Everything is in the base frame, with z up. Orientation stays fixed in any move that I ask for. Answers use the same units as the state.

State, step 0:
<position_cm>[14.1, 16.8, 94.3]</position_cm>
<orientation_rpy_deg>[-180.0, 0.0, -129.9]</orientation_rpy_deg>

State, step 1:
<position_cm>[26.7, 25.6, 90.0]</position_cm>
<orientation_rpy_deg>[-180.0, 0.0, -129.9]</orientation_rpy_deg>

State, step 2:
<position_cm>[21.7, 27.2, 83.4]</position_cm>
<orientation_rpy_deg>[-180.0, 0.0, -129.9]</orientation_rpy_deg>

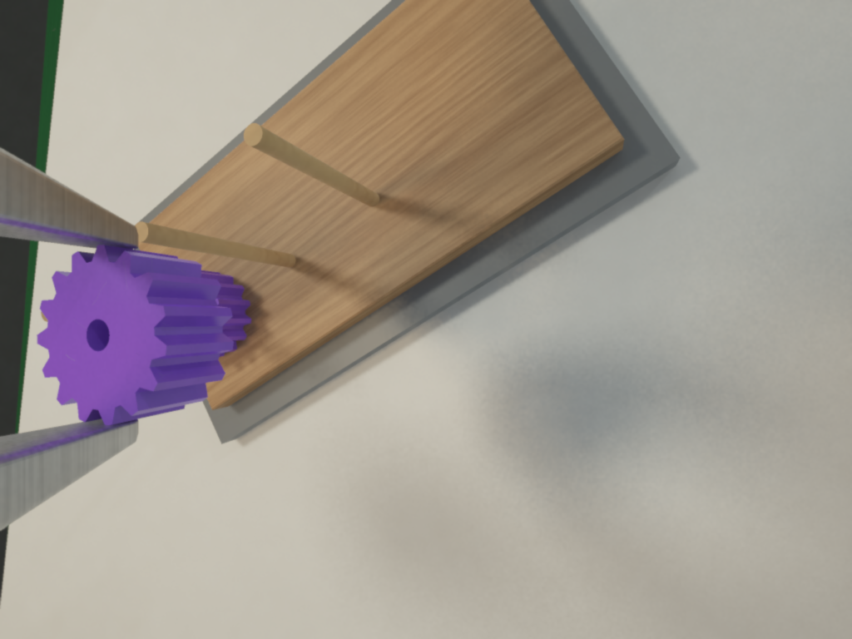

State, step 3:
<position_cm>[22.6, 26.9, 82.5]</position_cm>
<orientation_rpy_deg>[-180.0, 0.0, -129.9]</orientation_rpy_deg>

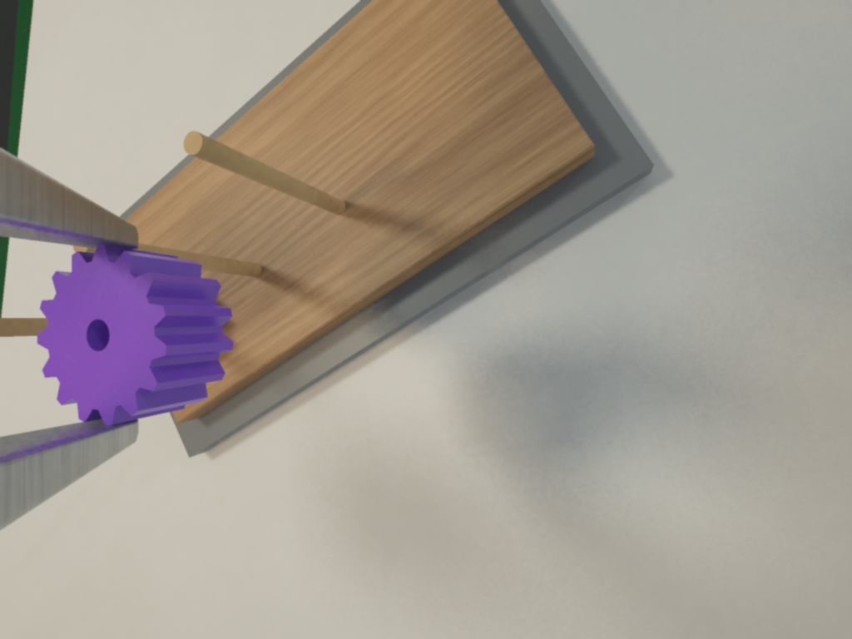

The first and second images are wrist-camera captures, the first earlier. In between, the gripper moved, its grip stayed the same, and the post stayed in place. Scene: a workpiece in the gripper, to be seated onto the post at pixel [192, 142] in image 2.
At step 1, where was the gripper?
[26.7, 25.6, 90.0]

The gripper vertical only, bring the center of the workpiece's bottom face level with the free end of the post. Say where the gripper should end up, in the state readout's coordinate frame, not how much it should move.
[22.6, 26.9, 82.5]
